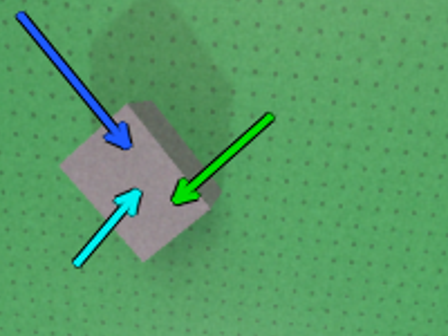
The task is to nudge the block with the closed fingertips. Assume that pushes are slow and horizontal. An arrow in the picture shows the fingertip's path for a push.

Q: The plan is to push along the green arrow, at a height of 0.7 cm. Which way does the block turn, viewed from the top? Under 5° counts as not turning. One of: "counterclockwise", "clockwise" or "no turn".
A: clockwise
